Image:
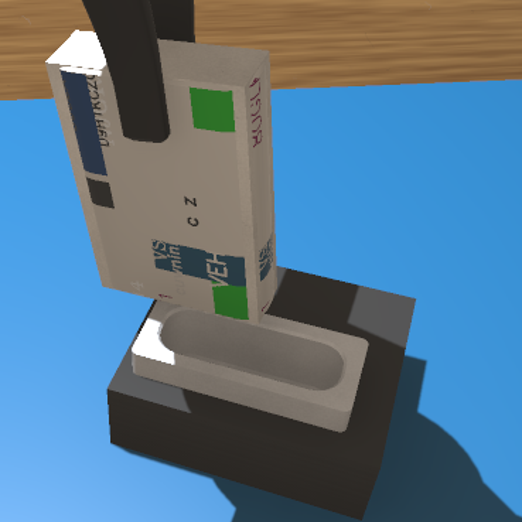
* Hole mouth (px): [250, 346]
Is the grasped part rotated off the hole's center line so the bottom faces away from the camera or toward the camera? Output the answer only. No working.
Away
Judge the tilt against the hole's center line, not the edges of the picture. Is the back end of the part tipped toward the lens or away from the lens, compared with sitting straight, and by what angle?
Toward the lens, 2°
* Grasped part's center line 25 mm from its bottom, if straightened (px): [191, 233]
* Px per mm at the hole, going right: 2.9
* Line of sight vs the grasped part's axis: 46 degrees
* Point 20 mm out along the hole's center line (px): [255, 304]
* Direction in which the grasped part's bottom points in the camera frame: [0.14, 0.67, 0.73]
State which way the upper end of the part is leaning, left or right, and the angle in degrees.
Left, 7 degrees
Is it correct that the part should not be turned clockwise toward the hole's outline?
Yes
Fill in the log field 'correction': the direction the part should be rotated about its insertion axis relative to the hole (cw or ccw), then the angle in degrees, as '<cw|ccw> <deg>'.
ccw 5
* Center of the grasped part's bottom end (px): [189, 287]
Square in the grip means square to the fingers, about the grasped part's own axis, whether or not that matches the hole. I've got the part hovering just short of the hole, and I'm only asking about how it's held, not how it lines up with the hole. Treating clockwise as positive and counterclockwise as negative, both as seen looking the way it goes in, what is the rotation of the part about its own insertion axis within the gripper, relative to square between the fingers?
5°
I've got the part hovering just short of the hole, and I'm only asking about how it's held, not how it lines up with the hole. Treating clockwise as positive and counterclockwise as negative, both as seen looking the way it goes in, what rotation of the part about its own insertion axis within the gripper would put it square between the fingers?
-5°
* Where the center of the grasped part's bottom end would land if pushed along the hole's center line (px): [188, 296]
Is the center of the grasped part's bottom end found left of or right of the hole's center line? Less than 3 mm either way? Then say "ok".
Left
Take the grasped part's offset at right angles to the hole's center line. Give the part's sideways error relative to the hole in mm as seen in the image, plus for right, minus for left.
-23.1 mm
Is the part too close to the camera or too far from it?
Too far
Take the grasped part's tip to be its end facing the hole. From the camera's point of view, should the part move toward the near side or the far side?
Toward the near side.
